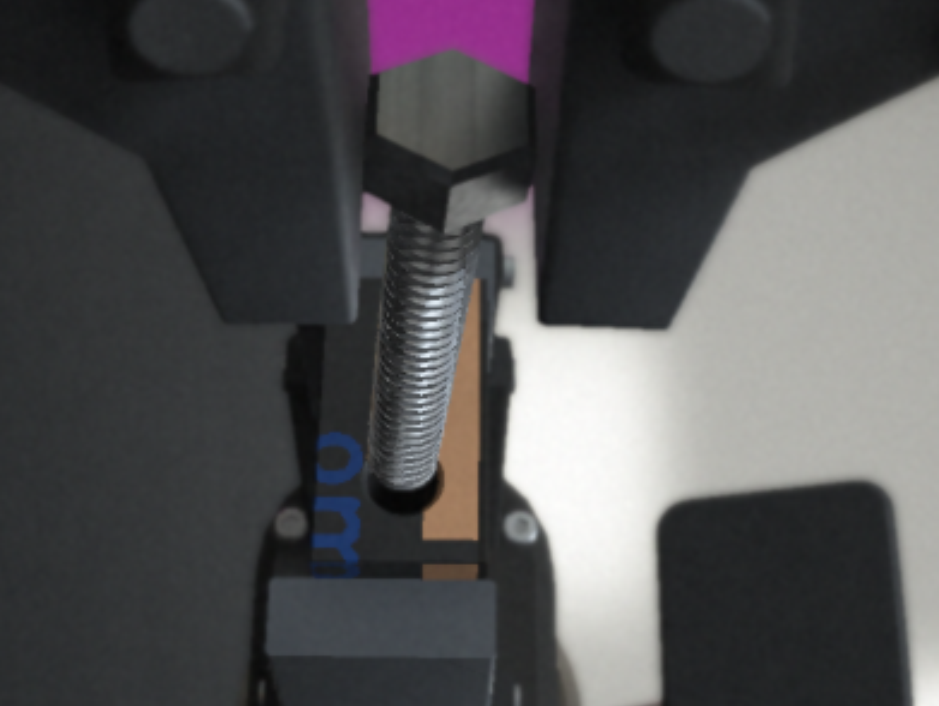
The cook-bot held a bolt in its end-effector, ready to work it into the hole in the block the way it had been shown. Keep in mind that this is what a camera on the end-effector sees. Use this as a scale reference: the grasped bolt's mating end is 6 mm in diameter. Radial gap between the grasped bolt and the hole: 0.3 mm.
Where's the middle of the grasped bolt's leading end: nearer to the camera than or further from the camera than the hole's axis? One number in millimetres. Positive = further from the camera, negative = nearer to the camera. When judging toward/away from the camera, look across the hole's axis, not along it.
-2.7
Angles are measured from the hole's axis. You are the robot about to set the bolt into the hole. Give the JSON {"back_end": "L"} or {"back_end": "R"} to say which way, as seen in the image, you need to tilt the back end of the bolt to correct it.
{"back_end": "L"}
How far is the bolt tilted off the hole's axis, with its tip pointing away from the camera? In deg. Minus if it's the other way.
-1
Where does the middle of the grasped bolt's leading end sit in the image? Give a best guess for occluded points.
(401,460)
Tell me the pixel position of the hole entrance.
(402,479)
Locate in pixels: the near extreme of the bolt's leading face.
(403,491)
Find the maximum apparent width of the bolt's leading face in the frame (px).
69 px
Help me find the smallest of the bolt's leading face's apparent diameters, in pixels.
61 px
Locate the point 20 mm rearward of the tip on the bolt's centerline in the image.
(420,328)
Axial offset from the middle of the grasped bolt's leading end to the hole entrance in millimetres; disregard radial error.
9.3 mm
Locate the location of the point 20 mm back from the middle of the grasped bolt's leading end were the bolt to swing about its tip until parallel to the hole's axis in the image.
(395,333)
